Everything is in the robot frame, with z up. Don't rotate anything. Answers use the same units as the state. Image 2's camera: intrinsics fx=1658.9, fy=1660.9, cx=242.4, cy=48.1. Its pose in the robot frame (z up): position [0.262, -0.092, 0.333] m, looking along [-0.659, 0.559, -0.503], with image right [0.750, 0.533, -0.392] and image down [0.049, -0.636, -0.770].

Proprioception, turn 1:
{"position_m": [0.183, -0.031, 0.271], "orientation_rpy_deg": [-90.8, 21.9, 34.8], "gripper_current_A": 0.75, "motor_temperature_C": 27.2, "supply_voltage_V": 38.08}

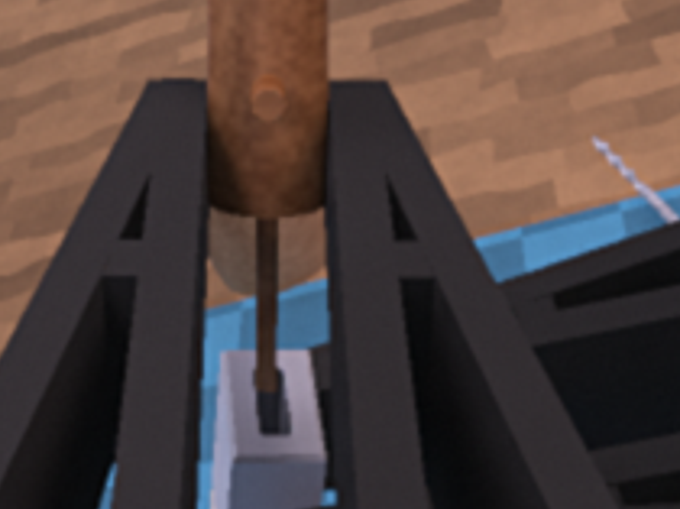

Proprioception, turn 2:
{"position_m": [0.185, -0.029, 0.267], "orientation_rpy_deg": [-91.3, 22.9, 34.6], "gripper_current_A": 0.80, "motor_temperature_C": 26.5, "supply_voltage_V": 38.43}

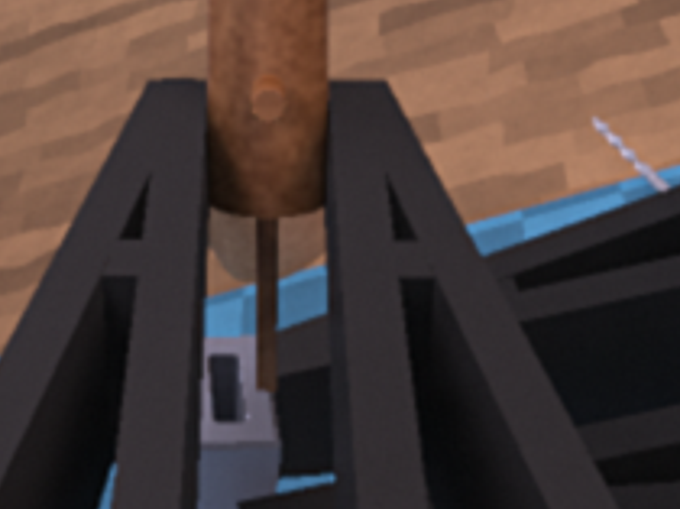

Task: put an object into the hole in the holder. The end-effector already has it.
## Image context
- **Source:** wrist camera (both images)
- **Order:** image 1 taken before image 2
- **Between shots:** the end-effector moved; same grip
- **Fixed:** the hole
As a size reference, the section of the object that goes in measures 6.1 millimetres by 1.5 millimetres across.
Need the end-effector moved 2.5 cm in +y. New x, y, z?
[0.185, -0.004, 0.267]
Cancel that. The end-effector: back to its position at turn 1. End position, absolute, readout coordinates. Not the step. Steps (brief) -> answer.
Now at [0.185, -0.029, 0.267]
Move by [-0.002, -0.002, 0.004]
x: 0.185 - 0.002 = 0.183
y: -0.029 - 0.002 = -0.031
z: 0.267 + 0.004 = 0.271
=> [0.183, -0.031, 0.271]
